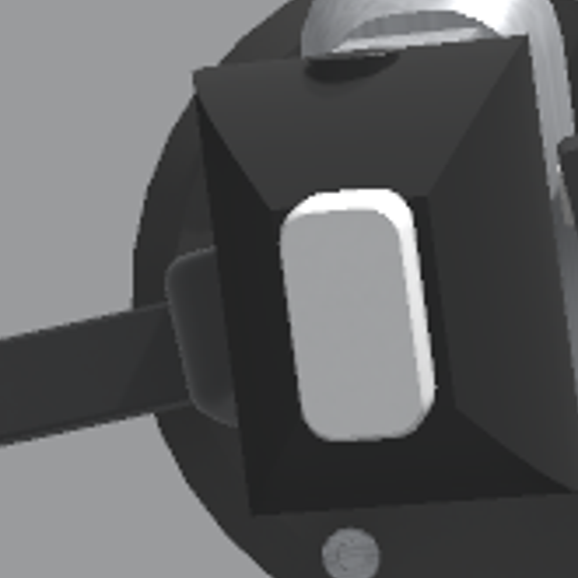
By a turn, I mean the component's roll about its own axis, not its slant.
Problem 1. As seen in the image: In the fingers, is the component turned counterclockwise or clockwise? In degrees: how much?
clockwise, 7°
